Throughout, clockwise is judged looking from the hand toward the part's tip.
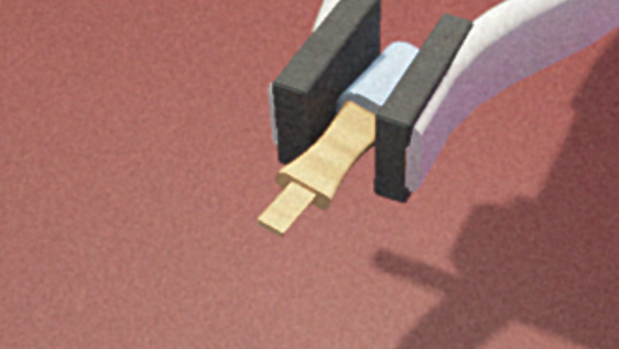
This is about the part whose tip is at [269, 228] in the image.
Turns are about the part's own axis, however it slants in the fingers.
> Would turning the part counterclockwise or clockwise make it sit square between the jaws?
Clockwise

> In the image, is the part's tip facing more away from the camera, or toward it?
Toward

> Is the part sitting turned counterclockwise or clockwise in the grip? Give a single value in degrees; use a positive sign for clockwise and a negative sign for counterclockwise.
-14
